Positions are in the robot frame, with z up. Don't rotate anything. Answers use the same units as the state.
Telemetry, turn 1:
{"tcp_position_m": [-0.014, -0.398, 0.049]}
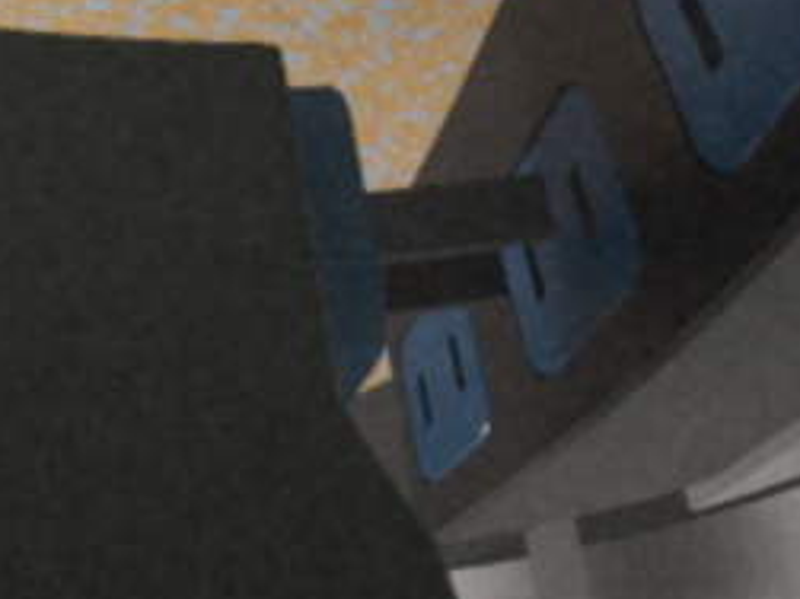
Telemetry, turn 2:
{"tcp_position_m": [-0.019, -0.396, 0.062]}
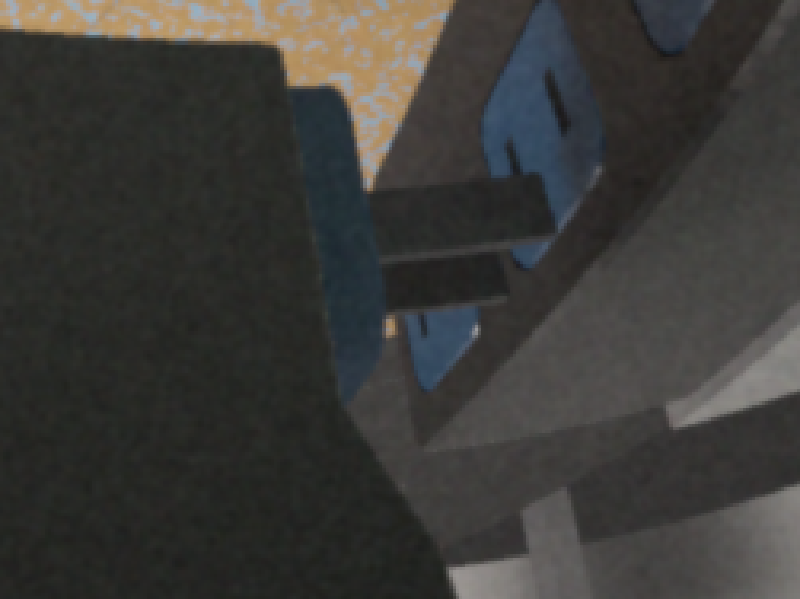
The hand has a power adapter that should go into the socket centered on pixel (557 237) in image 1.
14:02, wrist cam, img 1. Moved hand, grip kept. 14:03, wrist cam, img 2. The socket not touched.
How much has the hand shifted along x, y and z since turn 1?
[-0.005, 0.002, 0.013]

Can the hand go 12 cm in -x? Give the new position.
[-0.139, -0.396, 0.062]
